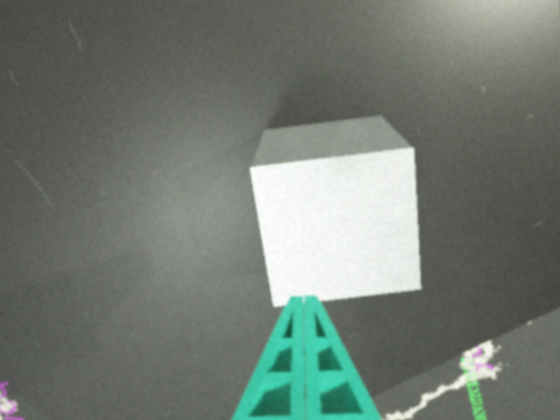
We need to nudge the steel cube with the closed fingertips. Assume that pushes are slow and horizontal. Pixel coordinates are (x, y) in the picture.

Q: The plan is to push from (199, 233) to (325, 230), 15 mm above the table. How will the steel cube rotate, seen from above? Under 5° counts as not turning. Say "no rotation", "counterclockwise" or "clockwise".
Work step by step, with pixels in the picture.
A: In the picture, it goes mostly right.
The center of mass is at (333, 200). Projected to the push's height, it's at (330, 187).
The push's line passes below the center of mass.
Pushing right, below the center of mass, turns it counterclockwise.
Answer: counterclockwise
